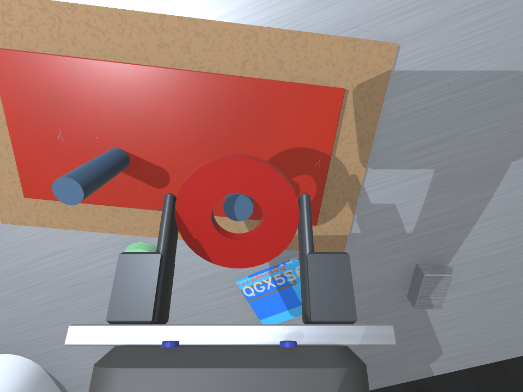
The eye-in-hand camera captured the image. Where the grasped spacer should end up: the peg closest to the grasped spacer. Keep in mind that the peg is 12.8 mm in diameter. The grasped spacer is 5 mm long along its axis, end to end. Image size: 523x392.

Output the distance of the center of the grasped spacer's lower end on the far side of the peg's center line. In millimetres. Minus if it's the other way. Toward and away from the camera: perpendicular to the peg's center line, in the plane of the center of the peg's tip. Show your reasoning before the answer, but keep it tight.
Leading end at (238, 211), peg at (238, 208)
Gap along the axis ≈ 8.6 mm
Pushed straight on, it lands at (239, 202)
Its miss has a component of 5.6 px nearer to the camera
Scale that way ≈ 2.12 px/mm
Offset = 5.6 / 2.12 = 2.6 mm
Answer: -2.6
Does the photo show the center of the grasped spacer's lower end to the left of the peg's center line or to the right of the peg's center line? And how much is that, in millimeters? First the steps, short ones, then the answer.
Leading end at (238, 211), peg at (238, 208)
Gap along the axis ≈ 8.6 mm
Pushed straight on, it lands at (239, 202)
Its miss has a component of 0.4 px to the right
Scale that way ≈ 2.36 px/mm
Offset = 0.4 / 2.36 = 0.2 mm
Answer: right, 0.2 mm
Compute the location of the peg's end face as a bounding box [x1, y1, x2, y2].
[223, 194, 253, 221]
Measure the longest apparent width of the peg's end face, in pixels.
30 px
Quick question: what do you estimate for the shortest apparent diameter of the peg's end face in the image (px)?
27 px
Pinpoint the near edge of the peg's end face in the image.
(240, 194)
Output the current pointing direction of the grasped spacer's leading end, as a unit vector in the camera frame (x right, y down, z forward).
[-0.01, -0.39, 0.92]
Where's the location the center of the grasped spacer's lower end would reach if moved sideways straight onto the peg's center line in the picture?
(236, 217)
